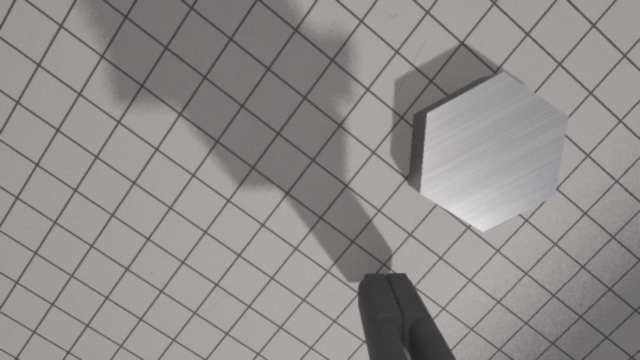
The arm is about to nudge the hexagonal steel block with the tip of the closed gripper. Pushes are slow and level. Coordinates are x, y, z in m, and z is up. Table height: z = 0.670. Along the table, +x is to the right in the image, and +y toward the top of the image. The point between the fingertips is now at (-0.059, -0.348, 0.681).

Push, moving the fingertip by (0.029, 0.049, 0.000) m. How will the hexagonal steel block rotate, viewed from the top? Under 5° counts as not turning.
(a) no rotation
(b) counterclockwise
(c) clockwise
a

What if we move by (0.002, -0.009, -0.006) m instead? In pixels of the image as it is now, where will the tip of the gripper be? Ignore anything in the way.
(385, 304)
